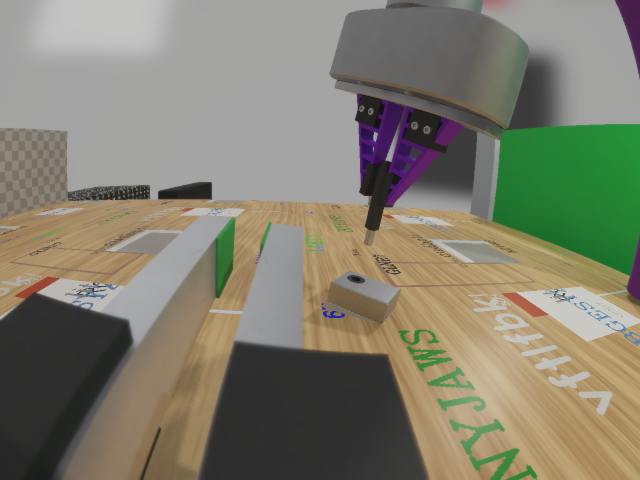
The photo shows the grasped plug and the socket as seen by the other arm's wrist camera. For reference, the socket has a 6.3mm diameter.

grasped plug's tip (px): (367, 244)
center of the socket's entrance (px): (356, 279)
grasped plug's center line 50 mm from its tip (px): (386, 164)
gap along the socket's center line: 23.2 mm
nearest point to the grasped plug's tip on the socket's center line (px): (363, 245)
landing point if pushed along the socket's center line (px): (359, 278)

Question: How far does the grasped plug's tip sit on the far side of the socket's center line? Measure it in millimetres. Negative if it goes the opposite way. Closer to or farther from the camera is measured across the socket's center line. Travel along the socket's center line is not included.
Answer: 2.2
